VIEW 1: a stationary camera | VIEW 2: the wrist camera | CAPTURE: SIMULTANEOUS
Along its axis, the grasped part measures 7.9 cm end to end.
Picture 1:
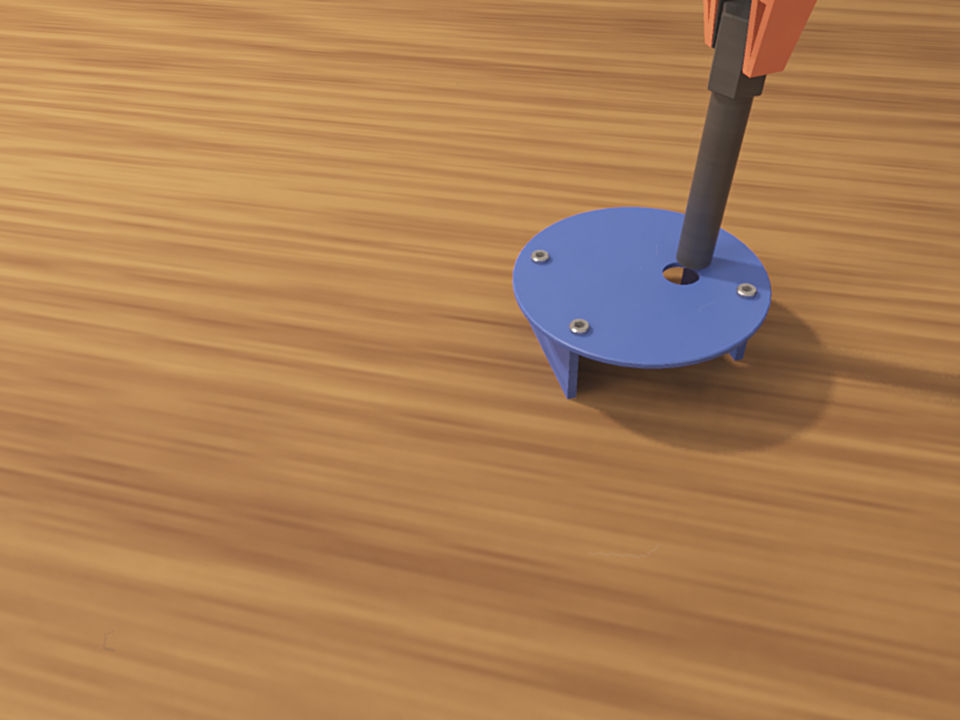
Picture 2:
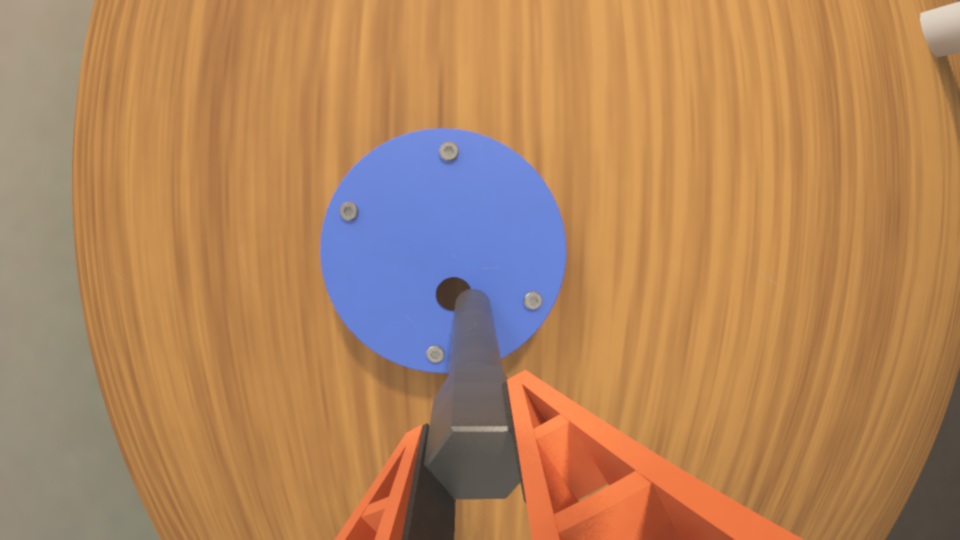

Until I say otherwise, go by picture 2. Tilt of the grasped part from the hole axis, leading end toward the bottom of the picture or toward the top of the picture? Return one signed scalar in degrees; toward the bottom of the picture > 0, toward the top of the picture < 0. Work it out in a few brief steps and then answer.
Leading end at x=472, y=306
50 mm back along its center line: x=476, y=377
If it were straight, that would be at x=479, y=367
The difference has a component of 9.3 px toward the bottom of the picture
At about 4.36 px/mm, that's 9.3 / 4.36 = 2.1 mm
Its tail end leans asin(2.1 / 50) = 2° that way, so its leading end points toward the top of the picture
Answer: -2

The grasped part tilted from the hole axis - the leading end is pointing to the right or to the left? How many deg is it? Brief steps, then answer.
Leading end at x=472, y=306
50 mm back along its center line: x=476, y=377
If it were straight, that would be at x=479, y=367
The difference has a component of 3.5 px to the left
At about 4.83 px/mm, that's 3.5 / 4.83 = 0.7 mm
Its tail end leans asin(0.7 / 50) = 1° that way, so its leading end points to the right
Answer: 1 degree right

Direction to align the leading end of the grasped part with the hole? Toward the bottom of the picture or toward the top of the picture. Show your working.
Leading end at x=472, y=306, hole at x=453, y=295
Gap along the axis ≈ 1.9 mm
Pushed straight in, it lands at x=472, y=304
Its miss has a component of 9.6 px toward the bottom of the picture
Scale that way ≈ 2.96 px/mm
Offset = 9.6 / 2.96 = 3.2 mm
Answer: up
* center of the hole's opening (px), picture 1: x=681, y=273
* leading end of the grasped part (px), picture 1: x=693, y=258
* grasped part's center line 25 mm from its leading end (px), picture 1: x=709, y=192
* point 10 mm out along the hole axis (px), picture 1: x=685, y=248
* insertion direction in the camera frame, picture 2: [-0.03, -0.16, 0.99]
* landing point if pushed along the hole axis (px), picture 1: x=692, y=263
